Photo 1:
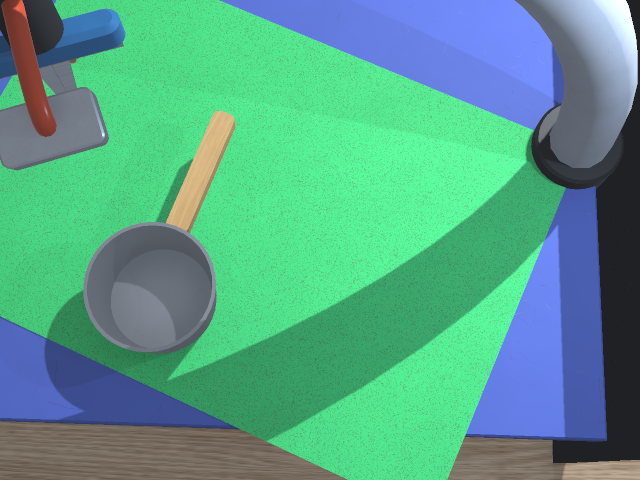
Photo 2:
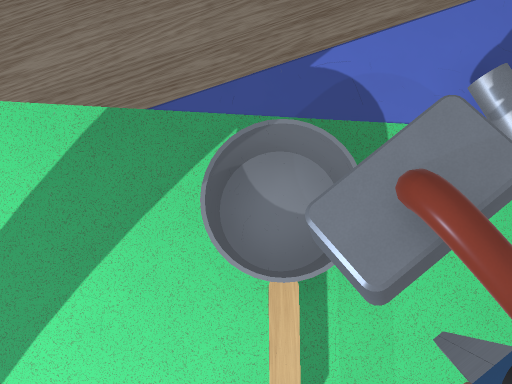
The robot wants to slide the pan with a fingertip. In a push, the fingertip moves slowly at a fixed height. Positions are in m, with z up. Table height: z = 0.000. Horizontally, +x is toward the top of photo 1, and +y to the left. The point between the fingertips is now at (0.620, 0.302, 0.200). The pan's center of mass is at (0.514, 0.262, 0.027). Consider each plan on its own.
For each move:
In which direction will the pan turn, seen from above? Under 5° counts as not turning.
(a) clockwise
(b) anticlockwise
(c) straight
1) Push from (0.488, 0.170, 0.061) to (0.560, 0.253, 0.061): b
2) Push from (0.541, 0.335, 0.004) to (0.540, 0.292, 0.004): a
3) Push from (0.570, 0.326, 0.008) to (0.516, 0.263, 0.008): c
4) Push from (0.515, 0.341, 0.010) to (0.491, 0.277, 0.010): b
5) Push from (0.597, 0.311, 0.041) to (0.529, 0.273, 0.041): c
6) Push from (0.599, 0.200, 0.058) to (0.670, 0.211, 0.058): b
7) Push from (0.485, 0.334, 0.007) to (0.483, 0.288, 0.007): b
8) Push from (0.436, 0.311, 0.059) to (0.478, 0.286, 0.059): c
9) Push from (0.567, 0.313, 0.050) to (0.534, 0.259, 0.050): a
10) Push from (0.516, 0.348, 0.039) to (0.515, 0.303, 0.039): c
